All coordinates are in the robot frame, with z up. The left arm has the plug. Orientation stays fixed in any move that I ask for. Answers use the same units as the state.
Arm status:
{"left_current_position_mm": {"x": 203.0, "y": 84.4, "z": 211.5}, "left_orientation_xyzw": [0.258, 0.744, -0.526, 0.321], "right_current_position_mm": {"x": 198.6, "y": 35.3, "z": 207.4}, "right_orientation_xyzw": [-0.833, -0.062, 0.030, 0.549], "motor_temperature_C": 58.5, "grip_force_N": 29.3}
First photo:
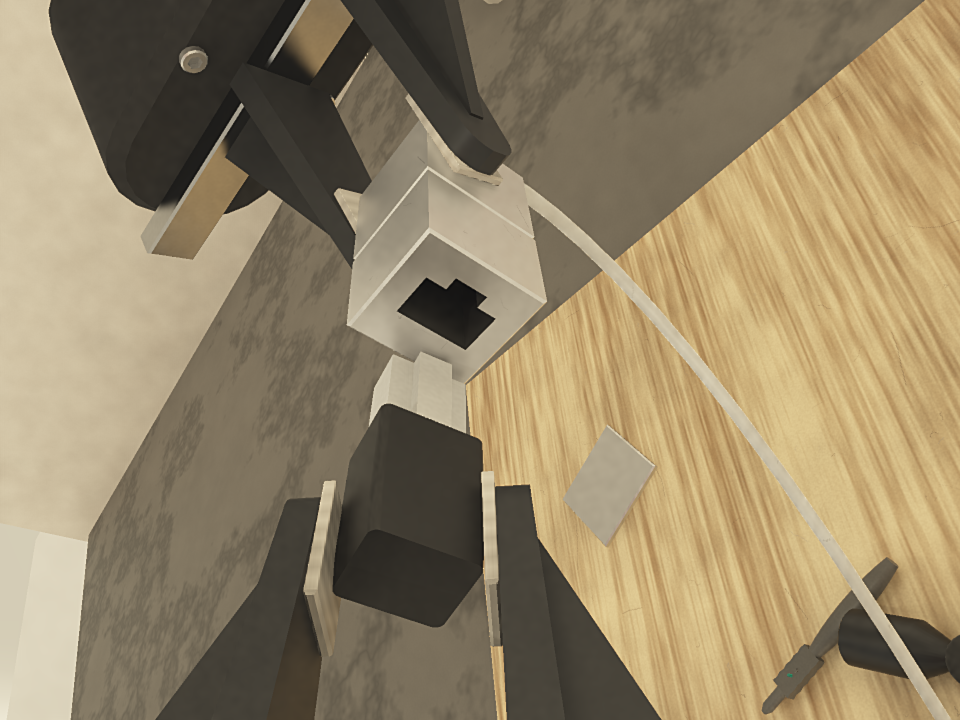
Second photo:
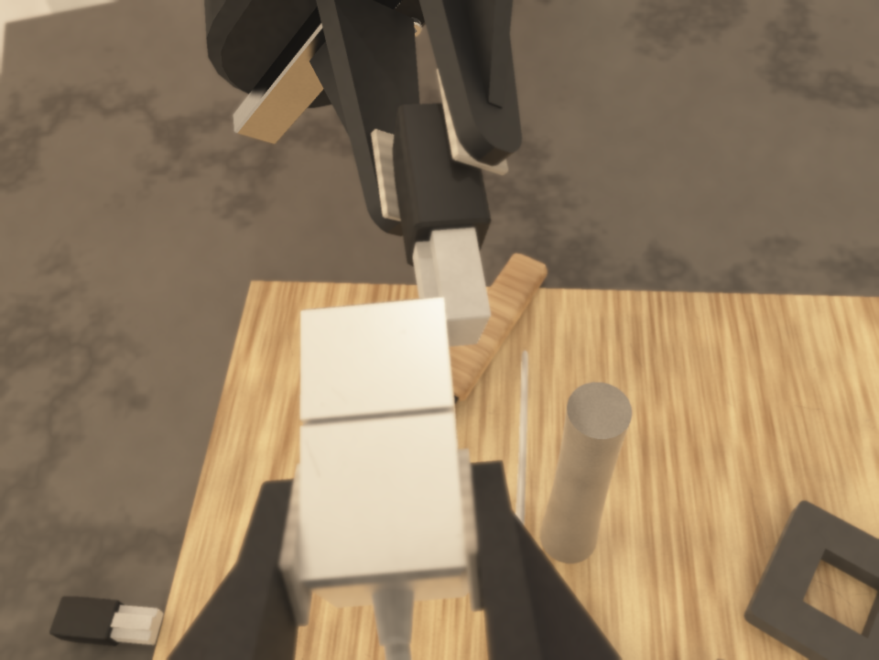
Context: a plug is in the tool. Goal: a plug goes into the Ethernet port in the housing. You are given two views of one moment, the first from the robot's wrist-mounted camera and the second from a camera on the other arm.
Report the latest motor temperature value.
58.5 C
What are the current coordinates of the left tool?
{"x": 203.0, "y": 84.4, "z": 211.5}
